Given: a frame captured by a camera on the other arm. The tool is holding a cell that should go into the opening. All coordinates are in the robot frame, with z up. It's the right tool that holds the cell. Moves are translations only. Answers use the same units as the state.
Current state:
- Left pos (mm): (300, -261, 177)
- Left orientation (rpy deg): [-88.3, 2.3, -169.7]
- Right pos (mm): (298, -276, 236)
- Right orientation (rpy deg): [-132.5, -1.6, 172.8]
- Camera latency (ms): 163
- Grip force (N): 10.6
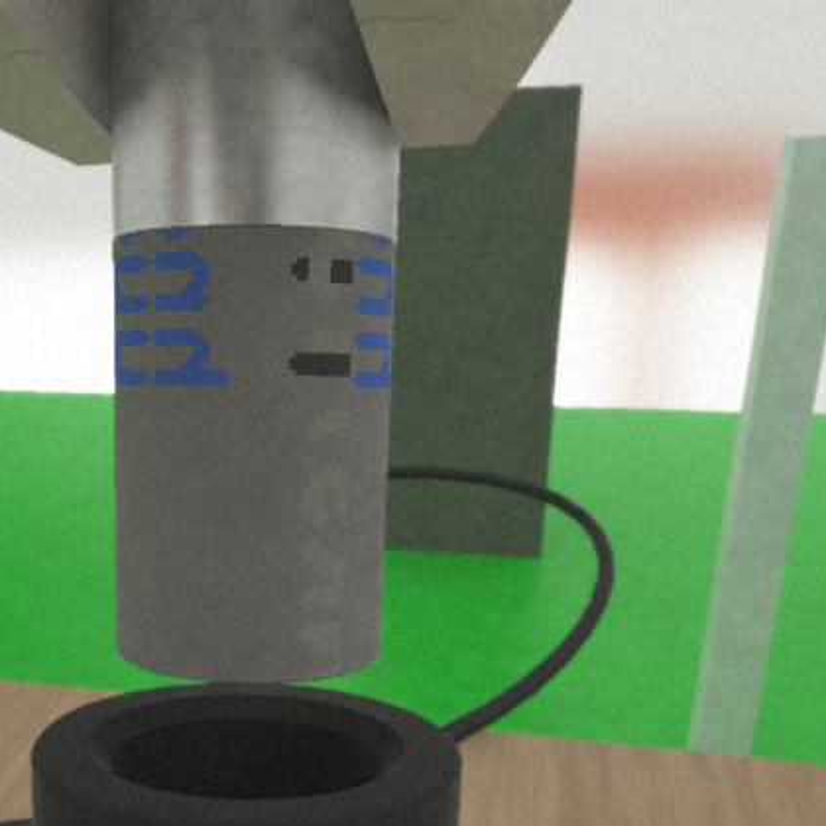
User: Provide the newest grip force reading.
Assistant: 10.6 N
